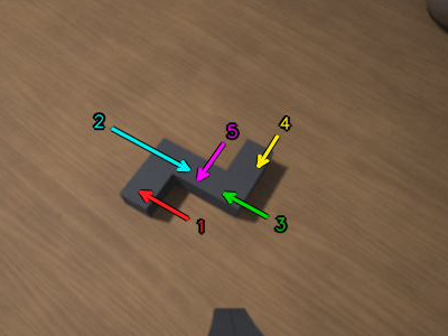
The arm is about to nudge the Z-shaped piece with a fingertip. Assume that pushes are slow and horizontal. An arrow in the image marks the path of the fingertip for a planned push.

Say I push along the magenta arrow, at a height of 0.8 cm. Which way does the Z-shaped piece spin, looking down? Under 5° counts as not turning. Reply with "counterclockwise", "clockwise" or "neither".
neither
